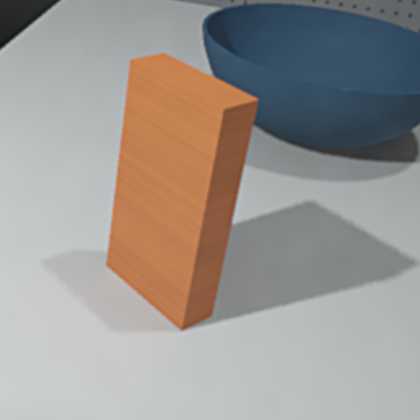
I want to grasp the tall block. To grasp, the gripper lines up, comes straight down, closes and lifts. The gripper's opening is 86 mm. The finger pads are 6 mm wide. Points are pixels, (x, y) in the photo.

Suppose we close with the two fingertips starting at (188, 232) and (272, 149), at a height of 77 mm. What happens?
A finger catches its edge, and pushes it aside.
